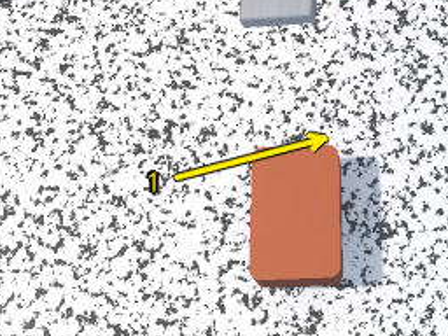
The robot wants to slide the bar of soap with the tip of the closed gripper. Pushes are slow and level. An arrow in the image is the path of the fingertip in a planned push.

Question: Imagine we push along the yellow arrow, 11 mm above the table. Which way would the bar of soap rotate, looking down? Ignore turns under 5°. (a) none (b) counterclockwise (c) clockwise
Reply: c
